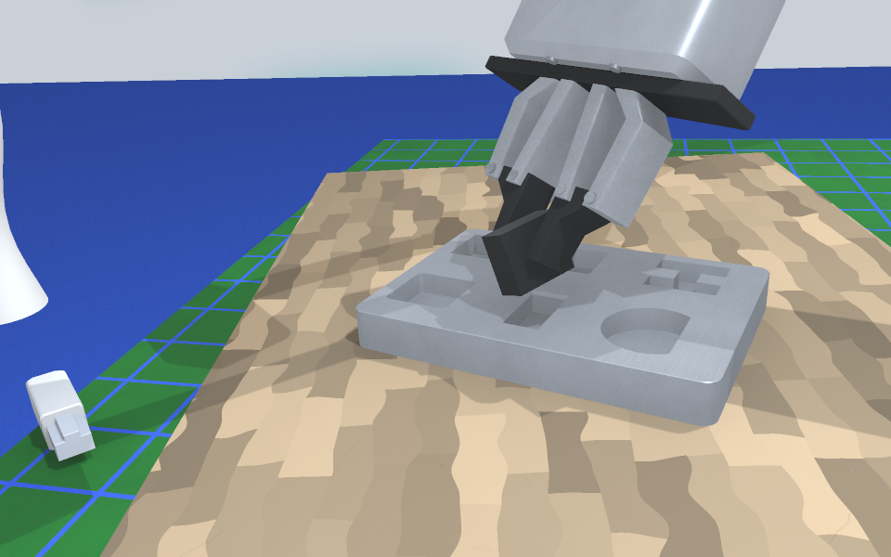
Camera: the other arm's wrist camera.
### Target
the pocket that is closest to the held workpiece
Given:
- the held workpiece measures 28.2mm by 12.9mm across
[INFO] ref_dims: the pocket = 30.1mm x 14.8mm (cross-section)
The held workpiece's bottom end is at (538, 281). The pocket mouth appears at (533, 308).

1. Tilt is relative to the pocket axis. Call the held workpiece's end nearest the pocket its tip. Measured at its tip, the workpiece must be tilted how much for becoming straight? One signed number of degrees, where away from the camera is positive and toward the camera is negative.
+9°

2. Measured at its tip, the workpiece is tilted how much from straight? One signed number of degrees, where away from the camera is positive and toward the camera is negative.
-9°

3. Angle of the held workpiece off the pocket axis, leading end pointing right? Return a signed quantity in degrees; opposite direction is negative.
18

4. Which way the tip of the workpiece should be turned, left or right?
It should be turned to the left.

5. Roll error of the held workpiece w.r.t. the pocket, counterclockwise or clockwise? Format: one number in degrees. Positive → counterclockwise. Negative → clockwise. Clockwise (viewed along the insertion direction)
-26

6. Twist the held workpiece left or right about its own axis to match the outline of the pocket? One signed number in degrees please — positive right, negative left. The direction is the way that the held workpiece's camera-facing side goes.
26

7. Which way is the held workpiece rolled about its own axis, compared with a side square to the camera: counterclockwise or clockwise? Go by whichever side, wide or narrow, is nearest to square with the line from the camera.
counterclockwise
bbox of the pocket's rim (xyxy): [501, 291, 564, 327]
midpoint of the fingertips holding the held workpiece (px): (525, 257)
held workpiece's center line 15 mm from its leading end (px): (526, 246)
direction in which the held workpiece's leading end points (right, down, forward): [0.34, 0.92, 0.20]
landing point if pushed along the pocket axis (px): (539, 310)
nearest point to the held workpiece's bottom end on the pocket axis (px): (533, 279)
